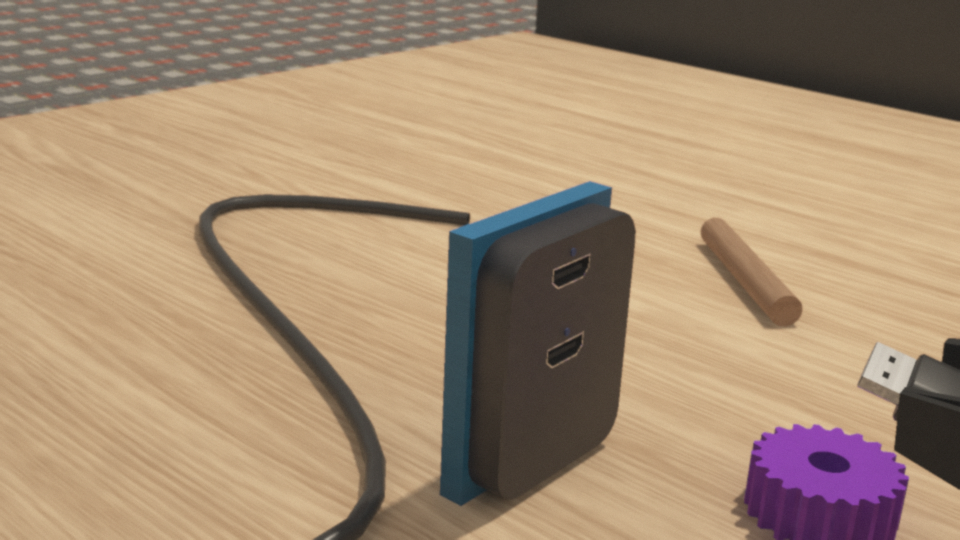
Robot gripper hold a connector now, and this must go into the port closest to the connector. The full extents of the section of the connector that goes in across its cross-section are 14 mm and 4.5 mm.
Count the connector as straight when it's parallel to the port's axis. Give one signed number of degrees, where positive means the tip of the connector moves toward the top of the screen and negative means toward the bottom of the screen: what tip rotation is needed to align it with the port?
-7
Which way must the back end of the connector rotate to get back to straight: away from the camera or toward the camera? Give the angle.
Toward the camera, 19°
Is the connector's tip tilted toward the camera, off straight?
Yes.
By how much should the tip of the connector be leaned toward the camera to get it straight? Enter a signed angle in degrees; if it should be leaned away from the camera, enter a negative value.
-19°
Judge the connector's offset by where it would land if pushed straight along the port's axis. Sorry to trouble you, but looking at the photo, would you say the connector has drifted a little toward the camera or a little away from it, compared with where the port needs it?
away
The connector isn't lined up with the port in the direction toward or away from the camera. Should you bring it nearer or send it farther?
Nearer
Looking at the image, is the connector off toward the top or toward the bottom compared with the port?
It's off toward the top of the image.
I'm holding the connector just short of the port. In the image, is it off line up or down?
up
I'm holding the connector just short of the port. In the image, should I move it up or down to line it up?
down
